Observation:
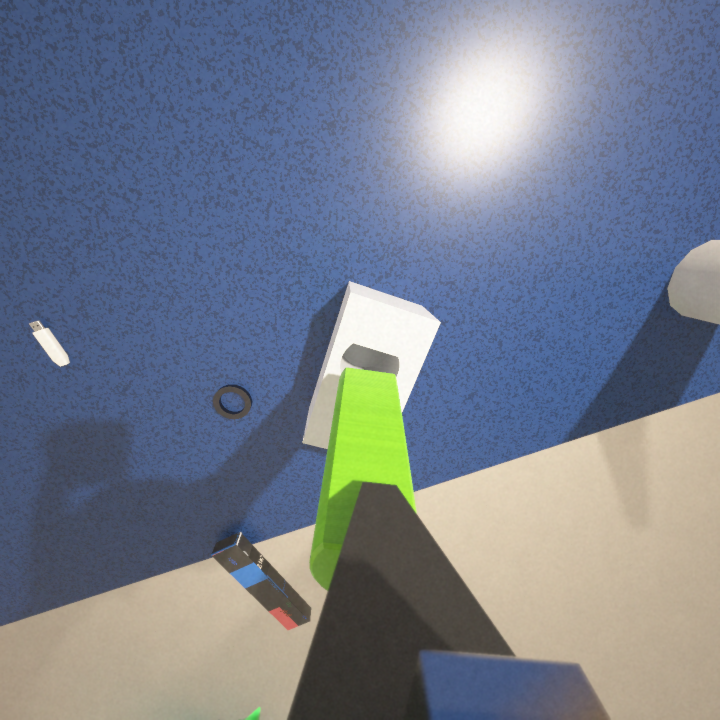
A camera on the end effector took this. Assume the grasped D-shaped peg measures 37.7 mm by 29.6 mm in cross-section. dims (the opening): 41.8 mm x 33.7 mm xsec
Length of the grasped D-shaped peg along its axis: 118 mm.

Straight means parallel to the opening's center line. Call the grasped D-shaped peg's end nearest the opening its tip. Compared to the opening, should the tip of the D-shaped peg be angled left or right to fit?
Left.
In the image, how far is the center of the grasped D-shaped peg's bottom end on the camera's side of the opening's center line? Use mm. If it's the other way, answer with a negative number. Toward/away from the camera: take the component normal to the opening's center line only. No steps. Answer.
-3.3
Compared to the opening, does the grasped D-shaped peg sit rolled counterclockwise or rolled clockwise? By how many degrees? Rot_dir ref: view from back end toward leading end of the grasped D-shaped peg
counterclockwise, 10.4°
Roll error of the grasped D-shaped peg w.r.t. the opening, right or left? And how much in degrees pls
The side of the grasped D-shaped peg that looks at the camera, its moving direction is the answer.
left, 10.4°
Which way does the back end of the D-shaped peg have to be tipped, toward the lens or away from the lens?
Toward the lens
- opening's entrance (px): x=369, y=366
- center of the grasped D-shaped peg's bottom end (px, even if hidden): x=367, y=384
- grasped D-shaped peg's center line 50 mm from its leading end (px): x=367, y=434
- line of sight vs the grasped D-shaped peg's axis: 31.1°
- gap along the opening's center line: 20.8 mm
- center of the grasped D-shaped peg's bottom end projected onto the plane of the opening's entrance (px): x=365, y=371
